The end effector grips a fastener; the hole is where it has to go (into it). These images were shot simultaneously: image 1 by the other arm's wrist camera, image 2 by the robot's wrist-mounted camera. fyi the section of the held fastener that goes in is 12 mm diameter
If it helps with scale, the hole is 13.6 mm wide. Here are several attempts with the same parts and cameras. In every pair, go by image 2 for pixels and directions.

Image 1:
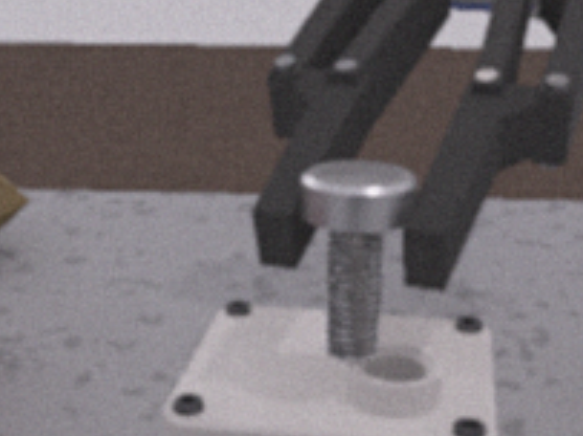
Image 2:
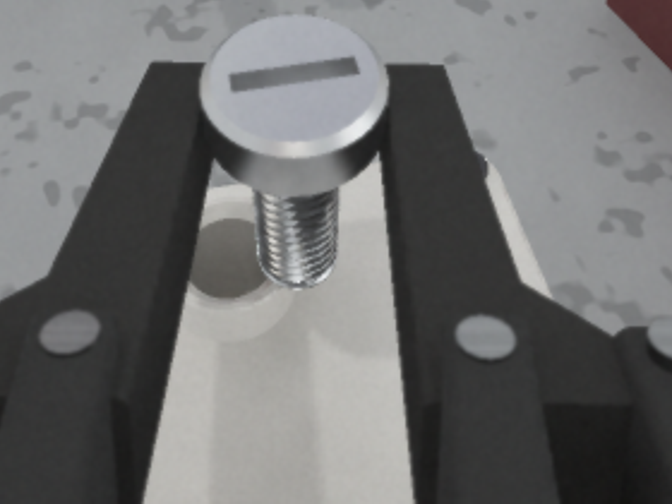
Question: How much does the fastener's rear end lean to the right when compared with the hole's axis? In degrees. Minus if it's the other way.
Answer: 0
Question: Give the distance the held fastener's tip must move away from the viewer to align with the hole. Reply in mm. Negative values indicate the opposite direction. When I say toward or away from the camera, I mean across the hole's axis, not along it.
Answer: 2
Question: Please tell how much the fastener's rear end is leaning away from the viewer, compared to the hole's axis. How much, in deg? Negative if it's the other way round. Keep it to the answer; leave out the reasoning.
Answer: -2
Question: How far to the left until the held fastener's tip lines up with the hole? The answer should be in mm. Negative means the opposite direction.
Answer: 10
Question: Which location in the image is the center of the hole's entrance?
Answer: (228, 249)
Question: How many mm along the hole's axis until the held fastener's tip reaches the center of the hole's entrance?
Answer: 0 mm

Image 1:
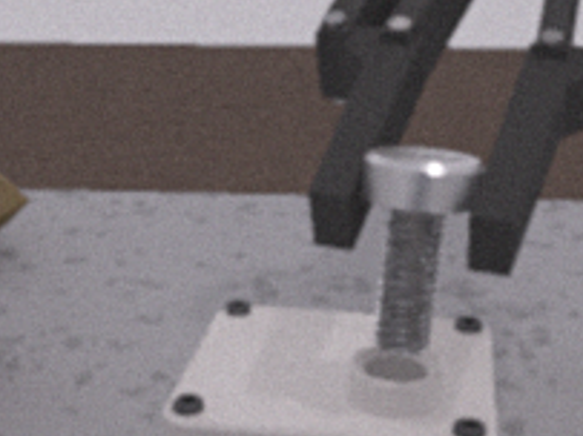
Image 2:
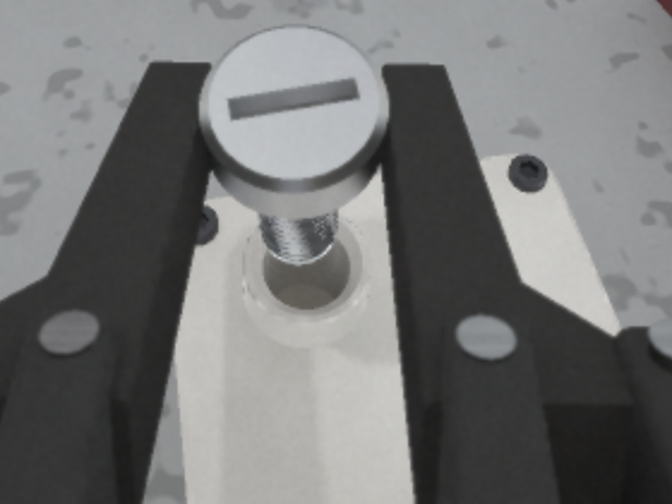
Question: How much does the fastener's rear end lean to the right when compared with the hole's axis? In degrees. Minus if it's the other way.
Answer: -2
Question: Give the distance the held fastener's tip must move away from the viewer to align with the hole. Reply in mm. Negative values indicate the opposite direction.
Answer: -3
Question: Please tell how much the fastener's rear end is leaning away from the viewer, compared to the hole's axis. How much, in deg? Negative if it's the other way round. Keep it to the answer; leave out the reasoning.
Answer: -7
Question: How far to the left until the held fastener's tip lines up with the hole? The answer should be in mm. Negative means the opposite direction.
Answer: -1
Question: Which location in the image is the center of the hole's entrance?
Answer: (306, 260)
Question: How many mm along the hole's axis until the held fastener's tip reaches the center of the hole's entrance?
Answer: 5 mm
